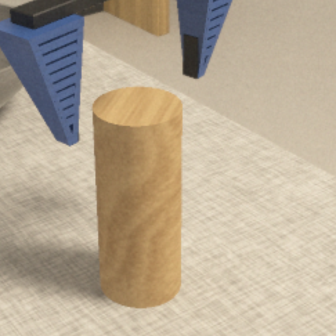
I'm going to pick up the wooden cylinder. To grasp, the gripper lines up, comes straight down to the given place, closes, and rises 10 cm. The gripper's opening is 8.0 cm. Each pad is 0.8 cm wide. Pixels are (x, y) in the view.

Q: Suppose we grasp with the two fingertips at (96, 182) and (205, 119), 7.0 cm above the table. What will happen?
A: It's held firmly, and lifts cleanly.
